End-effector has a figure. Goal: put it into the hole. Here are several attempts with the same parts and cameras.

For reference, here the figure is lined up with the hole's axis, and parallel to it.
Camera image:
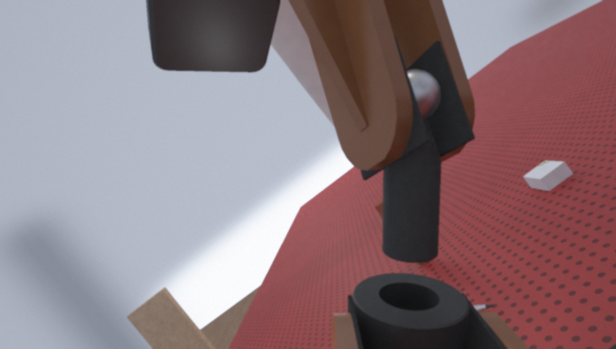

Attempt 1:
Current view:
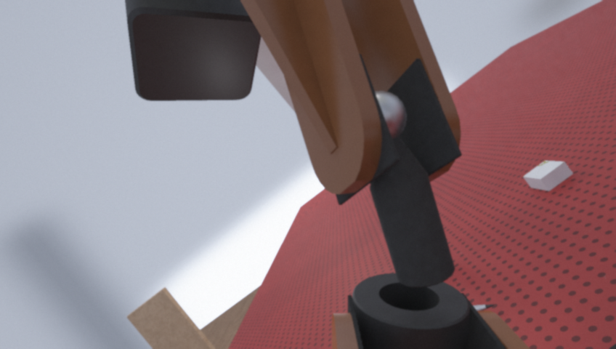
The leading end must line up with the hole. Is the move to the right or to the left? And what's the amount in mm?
3.5 mm left
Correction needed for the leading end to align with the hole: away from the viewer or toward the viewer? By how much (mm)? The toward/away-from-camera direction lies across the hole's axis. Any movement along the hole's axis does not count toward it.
3.9 mm away
